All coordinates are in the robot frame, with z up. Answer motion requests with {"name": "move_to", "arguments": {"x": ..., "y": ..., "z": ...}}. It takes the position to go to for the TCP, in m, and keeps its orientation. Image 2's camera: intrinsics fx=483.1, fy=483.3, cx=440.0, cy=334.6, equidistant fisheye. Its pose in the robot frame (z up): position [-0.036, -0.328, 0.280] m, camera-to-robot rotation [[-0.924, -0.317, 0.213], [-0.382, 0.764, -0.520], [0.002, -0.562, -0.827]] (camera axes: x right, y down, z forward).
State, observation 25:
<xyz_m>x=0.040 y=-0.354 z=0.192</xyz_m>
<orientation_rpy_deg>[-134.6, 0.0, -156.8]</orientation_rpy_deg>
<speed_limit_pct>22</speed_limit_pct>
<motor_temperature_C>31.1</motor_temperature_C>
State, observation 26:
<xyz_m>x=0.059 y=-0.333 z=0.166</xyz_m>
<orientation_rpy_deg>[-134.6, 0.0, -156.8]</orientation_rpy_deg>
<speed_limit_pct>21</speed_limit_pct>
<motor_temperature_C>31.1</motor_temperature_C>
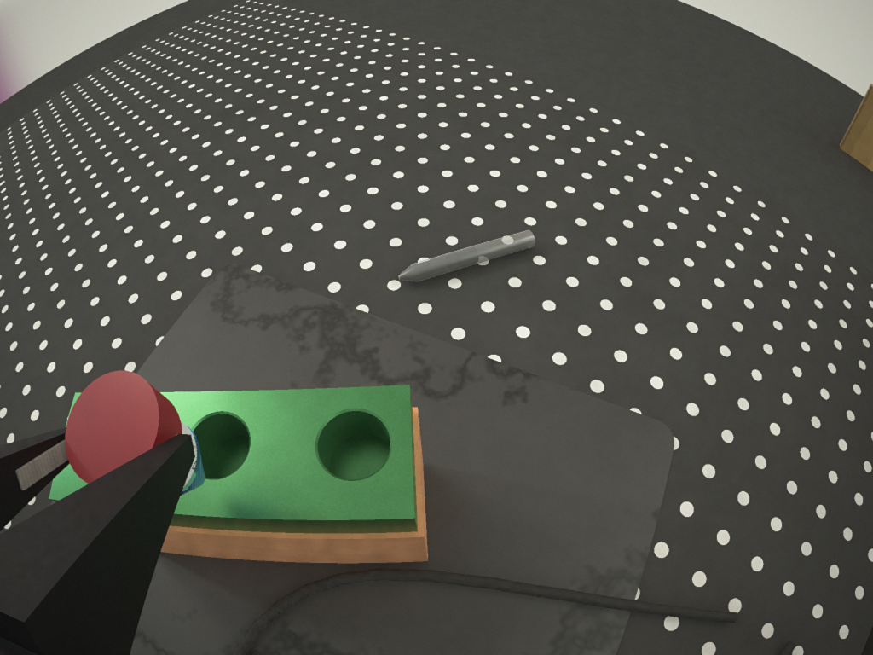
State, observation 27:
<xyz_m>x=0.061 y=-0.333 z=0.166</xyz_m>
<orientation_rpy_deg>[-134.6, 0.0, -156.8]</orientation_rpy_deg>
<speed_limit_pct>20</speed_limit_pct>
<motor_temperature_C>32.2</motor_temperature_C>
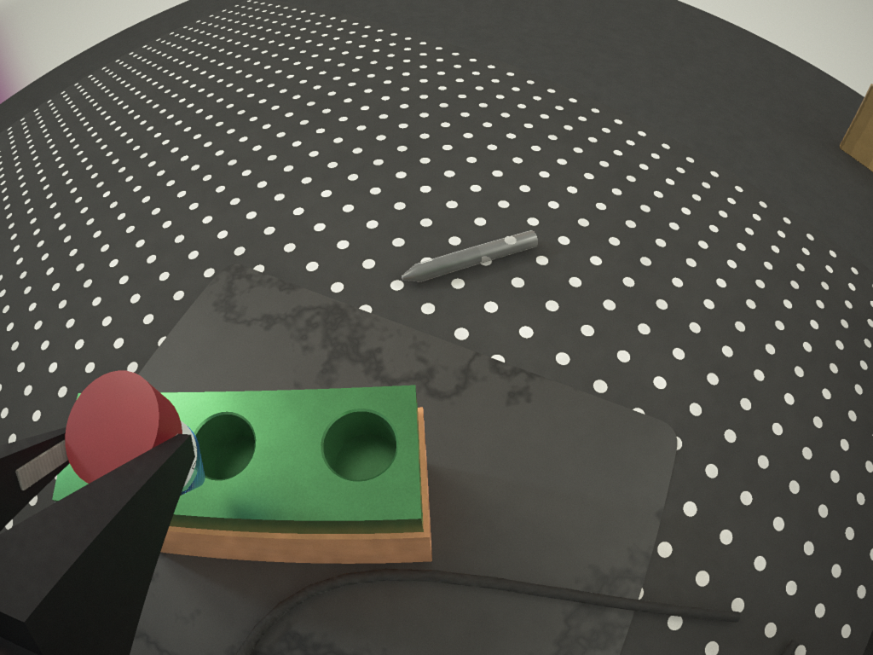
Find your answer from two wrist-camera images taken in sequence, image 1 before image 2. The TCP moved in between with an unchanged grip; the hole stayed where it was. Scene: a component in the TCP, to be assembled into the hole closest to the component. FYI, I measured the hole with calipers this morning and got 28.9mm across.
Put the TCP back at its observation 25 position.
{"name": "move_to", "arguments": {"x": 0.040, "y": -0.354, "z": 0.192}}
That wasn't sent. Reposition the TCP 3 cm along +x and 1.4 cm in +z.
{"name": "move_to", "arguments": {"x": 0.091, "y": -0.333, "z": 0.180}}
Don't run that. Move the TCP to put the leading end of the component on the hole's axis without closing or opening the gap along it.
{"name": "move_to", "arguments": {"x": 0.069, "y": -0.351, "z": 0.166}}
